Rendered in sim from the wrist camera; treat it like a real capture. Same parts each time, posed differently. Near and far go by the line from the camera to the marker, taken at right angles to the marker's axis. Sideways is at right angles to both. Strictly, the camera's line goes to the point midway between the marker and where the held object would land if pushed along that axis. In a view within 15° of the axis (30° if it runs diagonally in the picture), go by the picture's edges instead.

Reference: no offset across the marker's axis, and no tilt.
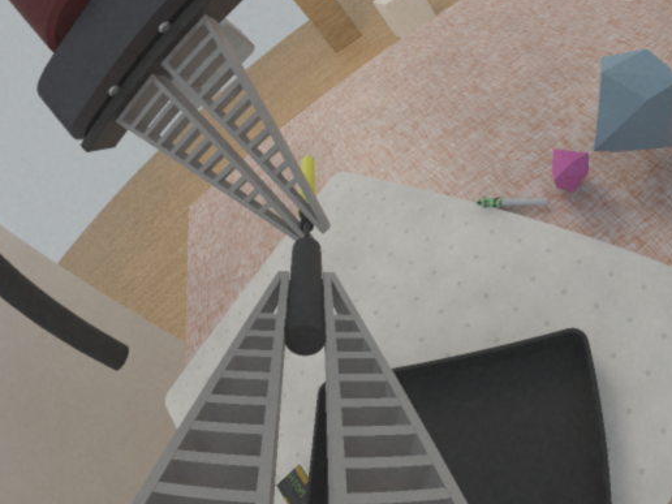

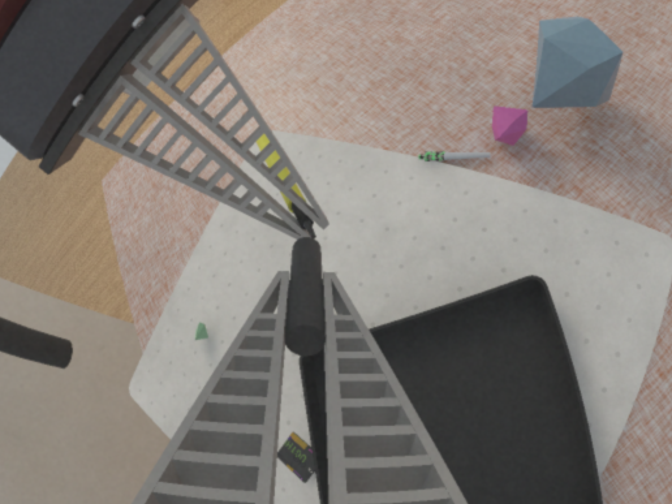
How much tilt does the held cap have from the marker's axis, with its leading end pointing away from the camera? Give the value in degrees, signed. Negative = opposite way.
15
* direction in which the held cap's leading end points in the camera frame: [0.02, -0.52, 0.86]

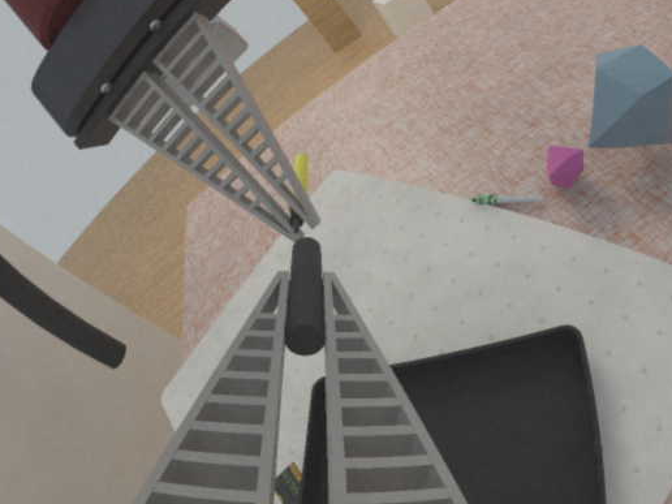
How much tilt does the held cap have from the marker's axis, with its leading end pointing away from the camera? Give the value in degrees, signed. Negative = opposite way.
0
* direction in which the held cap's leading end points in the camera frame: [0.02, -0.52, 0.86]

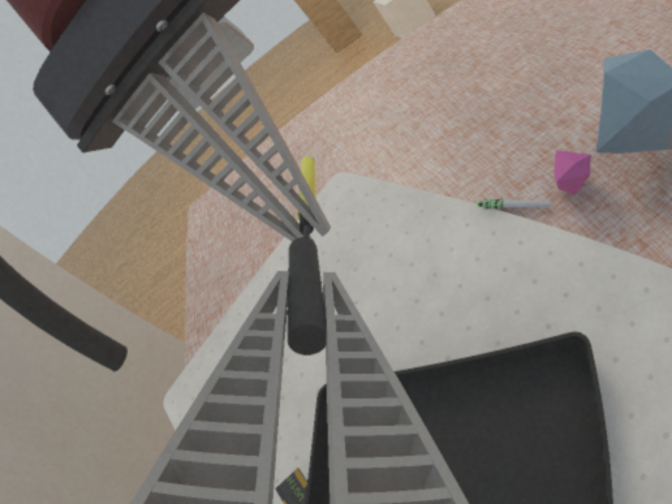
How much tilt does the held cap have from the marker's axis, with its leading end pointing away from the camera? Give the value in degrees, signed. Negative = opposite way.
0
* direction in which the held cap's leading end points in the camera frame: [-0.02, -0.51, 0.86]

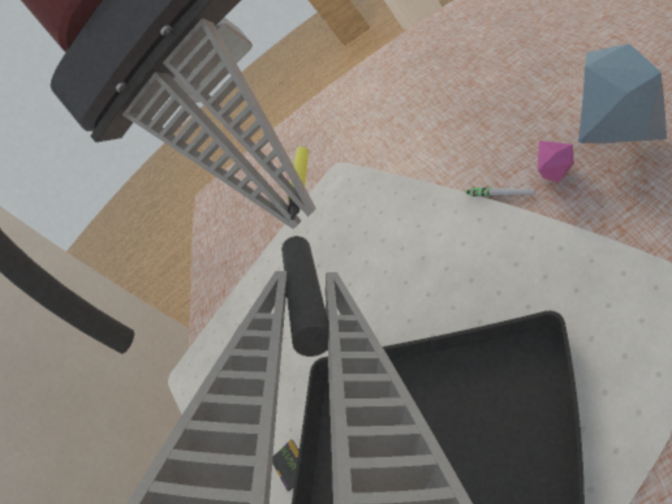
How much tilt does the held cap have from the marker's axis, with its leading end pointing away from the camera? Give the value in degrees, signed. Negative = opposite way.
1
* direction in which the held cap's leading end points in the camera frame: [-0.10, -0.53, 0.84]

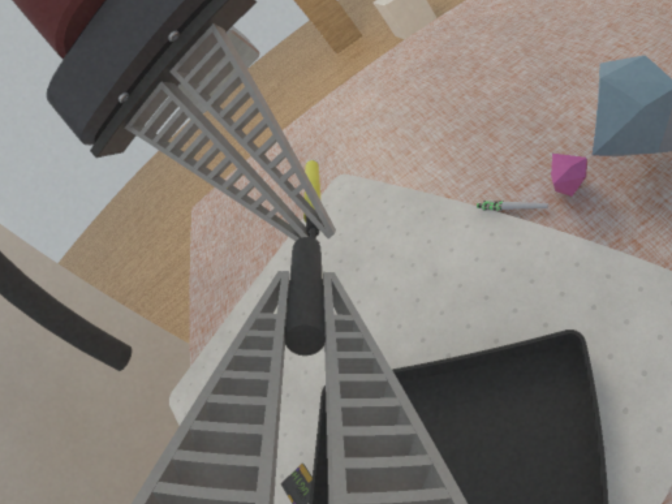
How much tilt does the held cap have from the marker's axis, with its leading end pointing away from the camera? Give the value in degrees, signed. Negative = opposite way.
0
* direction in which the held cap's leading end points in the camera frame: [0.02, -0.52, 0.86]

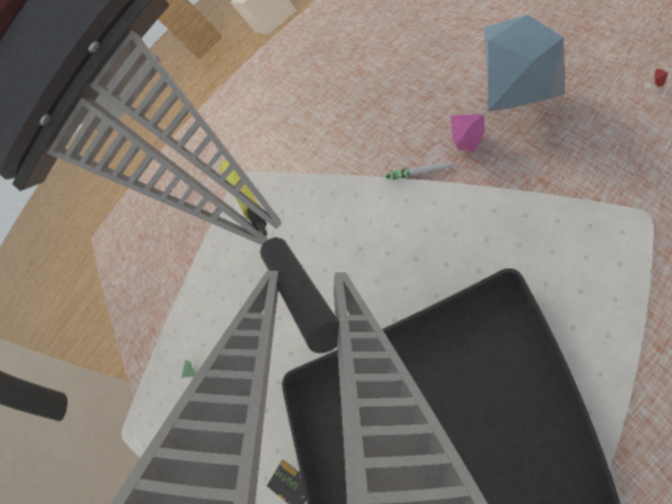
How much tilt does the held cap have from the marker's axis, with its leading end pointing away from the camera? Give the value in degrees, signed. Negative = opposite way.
-2
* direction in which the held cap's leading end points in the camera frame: [-0.32, -0.50, 0.80]

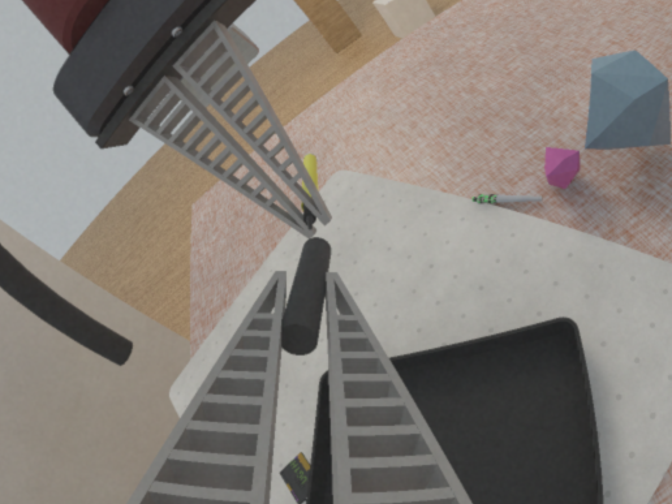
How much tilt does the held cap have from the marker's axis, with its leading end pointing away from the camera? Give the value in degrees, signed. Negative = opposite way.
0
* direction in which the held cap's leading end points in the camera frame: [0.13, -0.51, 0.85]
